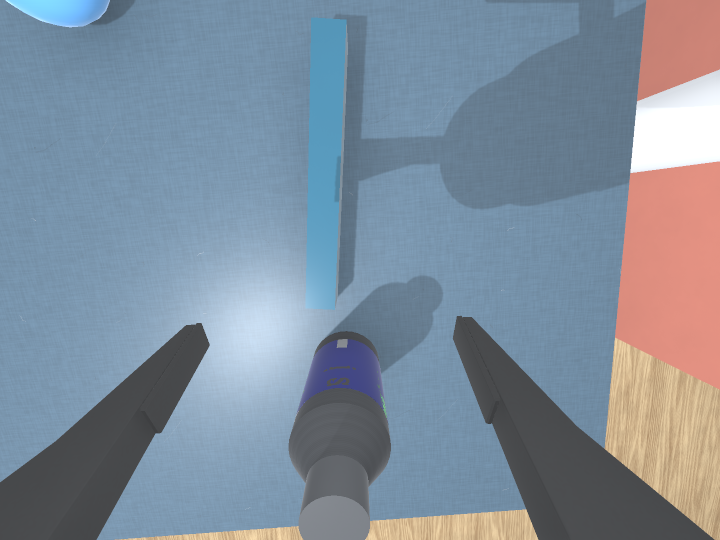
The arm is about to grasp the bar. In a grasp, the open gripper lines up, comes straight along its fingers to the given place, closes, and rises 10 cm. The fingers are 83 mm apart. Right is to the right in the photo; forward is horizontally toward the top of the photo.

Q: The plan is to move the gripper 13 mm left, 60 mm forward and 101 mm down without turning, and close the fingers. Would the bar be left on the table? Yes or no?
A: No

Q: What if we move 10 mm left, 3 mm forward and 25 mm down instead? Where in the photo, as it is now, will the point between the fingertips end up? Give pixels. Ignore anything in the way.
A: [310, 301]

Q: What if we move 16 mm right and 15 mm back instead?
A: [378, 370]

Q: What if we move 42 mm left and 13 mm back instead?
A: [209, 365]

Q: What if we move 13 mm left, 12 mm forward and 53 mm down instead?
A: [313, 266]
